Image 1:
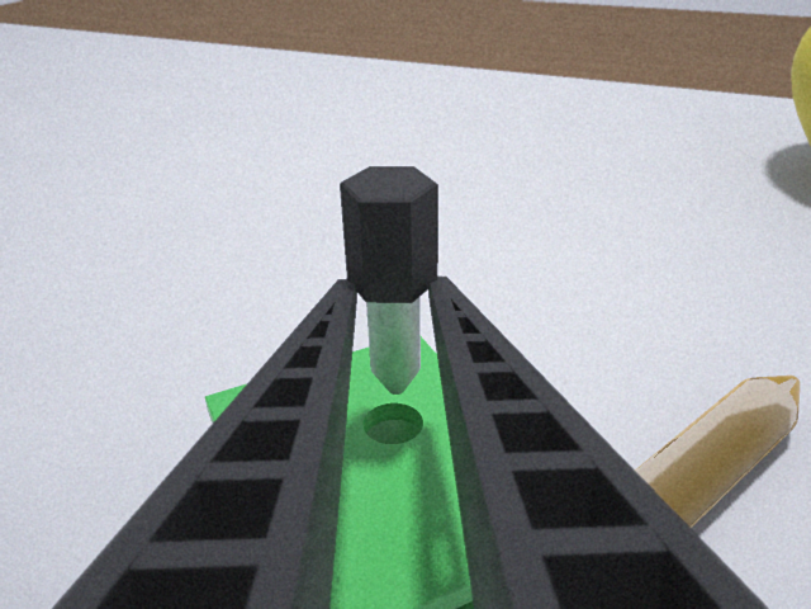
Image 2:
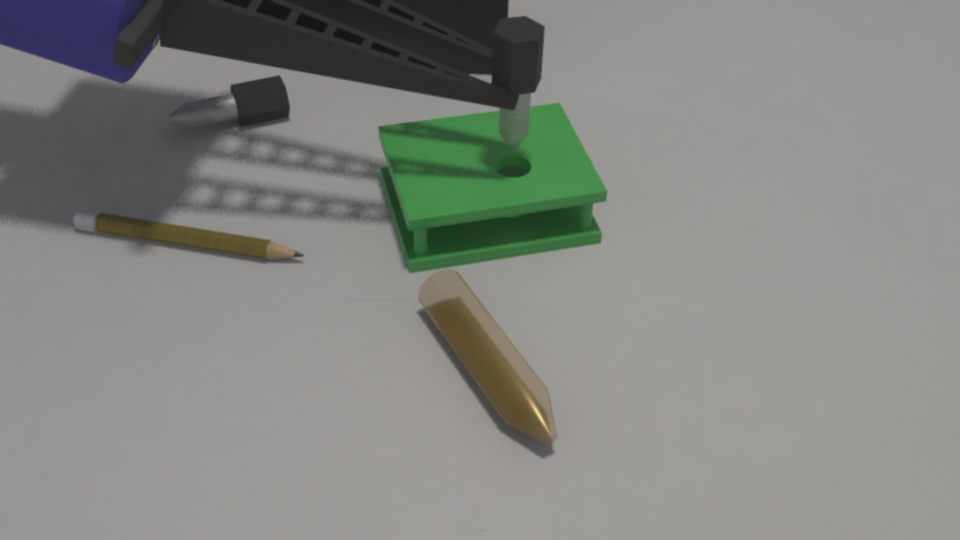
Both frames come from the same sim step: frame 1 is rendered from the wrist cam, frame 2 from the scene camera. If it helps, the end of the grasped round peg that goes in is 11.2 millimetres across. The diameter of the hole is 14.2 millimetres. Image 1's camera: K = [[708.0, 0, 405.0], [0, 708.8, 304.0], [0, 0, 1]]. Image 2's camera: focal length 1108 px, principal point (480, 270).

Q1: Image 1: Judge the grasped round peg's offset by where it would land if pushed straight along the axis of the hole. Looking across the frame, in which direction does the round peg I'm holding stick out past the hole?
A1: To the right.
